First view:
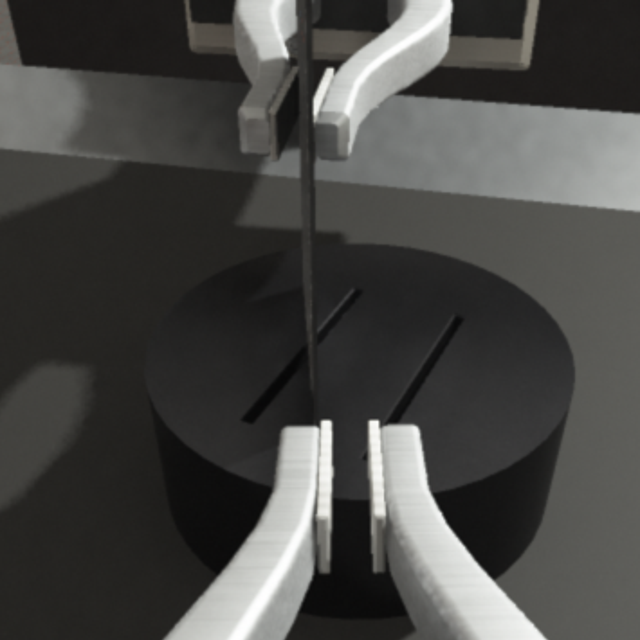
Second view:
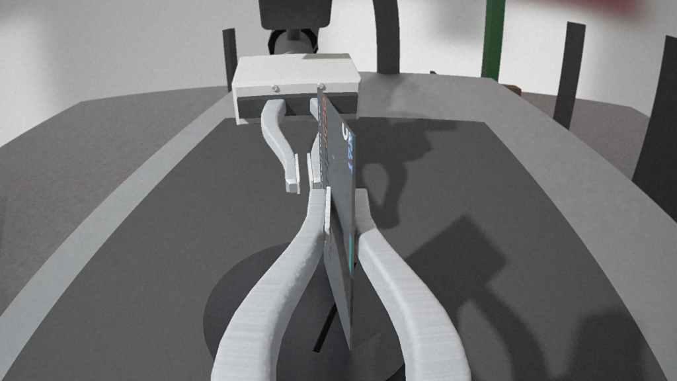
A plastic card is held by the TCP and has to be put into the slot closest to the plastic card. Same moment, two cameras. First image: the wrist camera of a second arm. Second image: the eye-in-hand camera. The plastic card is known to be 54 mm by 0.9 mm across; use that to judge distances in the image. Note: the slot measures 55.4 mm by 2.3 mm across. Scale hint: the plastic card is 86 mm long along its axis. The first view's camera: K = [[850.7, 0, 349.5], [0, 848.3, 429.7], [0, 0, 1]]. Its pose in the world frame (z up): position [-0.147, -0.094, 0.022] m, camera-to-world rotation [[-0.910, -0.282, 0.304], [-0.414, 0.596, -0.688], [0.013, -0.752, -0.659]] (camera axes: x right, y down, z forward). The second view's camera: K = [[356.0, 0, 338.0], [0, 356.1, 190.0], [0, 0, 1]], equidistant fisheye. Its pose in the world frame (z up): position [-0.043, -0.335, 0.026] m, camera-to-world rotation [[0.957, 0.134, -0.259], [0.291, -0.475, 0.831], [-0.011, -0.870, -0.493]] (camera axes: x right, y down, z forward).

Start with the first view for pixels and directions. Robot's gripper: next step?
Twist the plastic card 29 degrees clockwise, as seen from its back end. Then push it straight in.
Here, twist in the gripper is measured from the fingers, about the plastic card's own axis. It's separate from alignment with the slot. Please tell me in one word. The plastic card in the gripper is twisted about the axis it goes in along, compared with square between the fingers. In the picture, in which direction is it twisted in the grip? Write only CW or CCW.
CCW
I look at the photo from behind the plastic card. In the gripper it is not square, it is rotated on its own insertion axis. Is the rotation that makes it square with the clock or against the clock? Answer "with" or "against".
with
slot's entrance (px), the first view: (308,349)
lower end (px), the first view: (310,348)
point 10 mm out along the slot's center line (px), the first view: (307,311)
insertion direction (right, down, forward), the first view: [-0.01, 0.75, 0.66]
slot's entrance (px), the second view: (337,302)
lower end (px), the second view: (336,301)
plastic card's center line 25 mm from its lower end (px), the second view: (335,258)
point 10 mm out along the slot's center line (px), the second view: (336,286)
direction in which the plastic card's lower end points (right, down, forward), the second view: [0.01, 0.87, 0.49]
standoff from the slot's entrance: 0.1 mm
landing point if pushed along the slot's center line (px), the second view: (336,302)
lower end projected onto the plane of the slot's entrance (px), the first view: (310,349)
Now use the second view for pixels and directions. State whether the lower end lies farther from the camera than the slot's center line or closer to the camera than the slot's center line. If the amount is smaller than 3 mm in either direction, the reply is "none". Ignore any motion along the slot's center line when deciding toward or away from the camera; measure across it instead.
none
